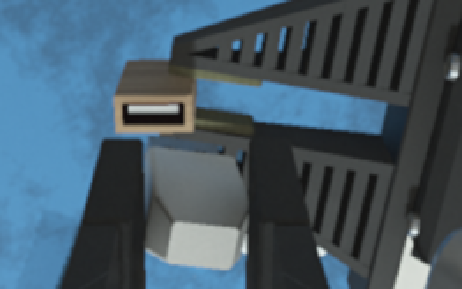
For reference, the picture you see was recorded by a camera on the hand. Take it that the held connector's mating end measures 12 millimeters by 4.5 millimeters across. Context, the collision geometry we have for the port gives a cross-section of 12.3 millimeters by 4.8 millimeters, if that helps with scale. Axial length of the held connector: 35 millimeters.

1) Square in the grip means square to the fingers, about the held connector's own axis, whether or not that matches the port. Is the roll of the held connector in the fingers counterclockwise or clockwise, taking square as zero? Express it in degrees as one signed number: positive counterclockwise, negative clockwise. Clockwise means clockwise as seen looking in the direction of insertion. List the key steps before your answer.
Across its leading end, its midline runs from (145, 146) to (213, 155)
Square in the fingers, that would run from (145, 152) to (214, 149)
So it's rolled about 10° clockwise
Answer: -10
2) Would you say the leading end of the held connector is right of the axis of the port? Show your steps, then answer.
Leading end at (180, 151), port at (153, 114)
Gap along the axis ≈ 19.1 mm
Pushed straight in, it lands at (185, 112)
Its miss has a component of 31.1 px right
Scale that way ≈ 5.18 px/mm
Offset = 31.1 / 5.18 = 6.0 mm
Answer: Yes
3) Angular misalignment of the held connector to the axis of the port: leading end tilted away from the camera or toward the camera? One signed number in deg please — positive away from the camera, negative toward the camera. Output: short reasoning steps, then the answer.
Leading end at (180, 151)
30 mm back along its center line: (198, 229)
If it were straight, that would be at (168, 232)
The difference has a component of 7.3 px toward the camera
At about 6.24 px/mm, that's 7.3 / 6.24 = 1.2 mm
Its tail end leans asin(1.2 / 30) = 2° that way, so its leading end points away from the camera
Answer: +2
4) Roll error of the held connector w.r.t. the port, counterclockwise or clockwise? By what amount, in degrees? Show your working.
Across its leading end, its midline runs from (145, 146) to (213, 155)
Matched to the port, that would run from (145, 153) to (214, 148)
So it's rolled about 12° clockwise
Answer: Clockwise, 12 deg
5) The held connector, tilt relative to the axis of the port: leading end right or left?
Left
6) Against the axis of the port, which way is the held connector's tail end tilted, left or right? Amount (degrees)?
Right, 8 deg
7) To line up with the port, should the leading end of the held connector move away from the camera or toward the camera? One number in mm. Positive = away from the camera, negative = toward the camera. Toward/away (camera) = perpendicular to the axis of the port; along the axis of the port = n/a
+1.6
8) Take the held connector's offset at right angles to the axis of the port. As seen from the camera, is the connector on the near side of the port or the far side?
near
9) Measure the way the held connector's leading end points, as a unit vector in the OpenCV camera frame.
[-0.12, -0.34, 0.93]
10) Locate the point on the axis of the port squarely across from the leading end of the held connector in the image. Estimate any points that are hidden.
(144, 153)
